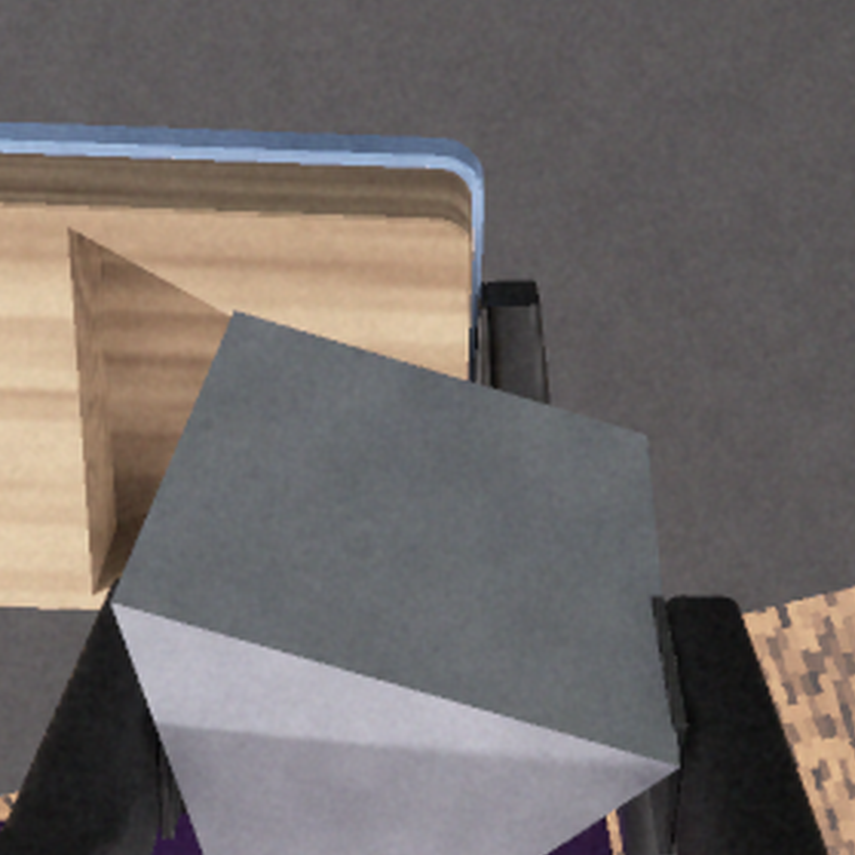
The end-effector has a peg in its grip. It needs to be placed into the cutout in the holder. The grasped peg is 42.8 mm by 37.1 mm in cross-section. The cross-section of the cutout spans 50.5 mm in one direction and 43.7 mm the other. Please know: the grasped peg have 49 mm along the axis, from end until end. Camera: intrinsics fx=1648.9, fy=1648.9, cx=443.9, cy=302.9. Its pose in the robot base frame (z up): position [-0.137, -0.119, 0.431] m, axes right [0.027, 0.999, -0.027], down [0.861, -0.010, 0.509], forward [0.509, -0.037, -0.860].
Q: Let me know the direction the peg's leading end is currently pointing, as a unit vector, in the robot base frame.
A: [0.10, 0.03, -0.99]
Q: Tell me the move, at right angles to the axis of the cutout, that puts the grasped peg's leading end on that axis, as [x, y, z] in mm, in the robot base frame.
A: [9.2, -25.8, 1.4]
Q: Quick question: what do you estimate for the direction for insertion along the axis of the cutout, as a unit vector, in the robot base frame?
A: [0.10, -0.02, -1.00]
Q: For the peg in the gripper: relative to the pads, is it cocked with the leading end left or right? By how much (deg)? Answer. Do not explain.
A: right, 3 degrees
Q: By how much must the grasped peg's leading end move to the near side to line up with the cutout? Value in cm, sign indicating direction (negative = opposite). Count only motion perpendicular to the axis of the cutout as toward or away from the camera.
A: -1.47
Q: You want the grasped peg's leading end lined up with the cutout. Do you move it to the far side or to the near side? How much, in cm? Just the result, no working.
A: far side, 1.47 cm
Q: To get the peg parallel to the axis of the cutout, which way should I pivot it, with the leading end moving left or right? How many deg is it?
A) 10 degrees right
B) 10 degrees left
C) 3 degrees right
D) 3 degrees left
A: D
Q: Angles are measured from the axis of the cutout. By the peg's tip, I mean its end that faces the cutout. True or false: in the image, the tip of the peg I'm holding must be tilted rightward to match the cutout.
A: False
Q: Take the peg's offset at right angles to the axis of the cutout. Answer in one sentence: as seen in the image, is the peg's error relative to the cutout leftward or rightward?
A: Its error is rightward.
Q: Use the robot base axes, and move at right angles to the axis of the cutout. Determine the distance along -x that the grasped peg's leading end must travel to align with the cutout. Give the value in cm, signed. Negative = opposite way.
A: -0.92
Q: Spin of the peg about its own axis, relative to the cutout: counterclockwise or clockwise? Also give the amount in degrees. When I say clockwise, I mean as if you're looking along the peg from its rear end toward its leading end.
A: counterclockwise, 15 degrees
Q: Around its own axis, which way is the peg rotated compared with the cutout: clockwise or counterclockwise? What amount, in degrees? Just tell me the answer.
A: counterclockwise, 15 degrees
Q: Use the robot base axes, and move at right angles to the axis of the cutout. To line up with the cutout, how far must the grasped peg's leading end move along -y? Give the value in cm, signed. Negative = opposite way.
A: 2.58
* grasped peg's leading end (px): [406, 475]
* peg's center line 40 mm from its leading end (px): [365, 730]
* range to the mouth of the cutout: 20.1 cm
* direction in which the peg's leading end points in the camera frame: [0.06, -0.42, 0.91]
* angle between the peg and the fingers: 3 degrees
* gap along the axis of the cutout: 2.78 cm
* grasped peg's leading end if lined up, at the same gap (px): [164, 555]
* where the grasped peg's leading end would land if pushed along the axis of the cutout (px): [414, 352]
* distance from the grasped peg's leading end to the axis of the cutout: 2.74 cm
